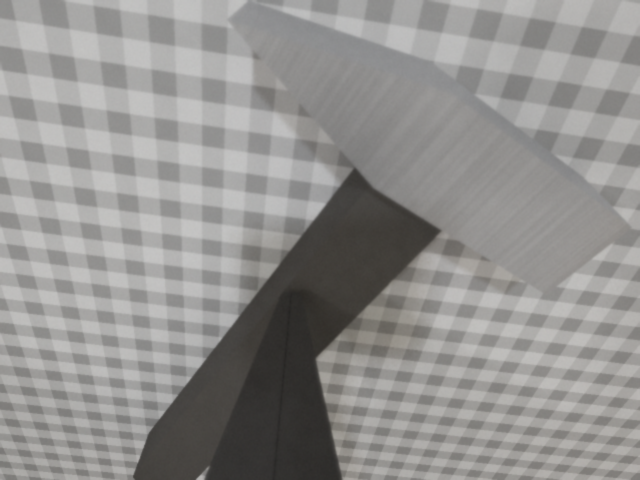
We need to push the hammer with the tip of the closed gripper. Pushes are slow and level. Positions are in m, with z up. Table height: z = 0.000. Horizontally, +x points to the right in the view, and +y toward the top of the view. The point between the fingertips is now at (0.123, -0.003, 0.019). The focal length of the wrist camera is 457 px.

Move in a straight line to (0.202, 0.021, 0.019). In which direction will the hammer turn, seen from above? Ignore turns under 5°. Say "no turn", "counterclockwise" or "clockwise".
counterclockwise

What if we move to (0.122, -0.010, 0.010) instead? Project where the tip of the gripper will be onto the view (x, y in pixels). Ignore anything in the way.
(291, 292)

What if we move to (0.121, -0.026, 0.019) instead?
(289, 354)

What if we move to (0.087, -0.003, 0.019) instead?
(160, 295)

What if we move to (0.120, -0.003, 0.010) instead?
(283, 274)

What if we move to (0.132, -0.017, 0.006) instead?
(325, 303)
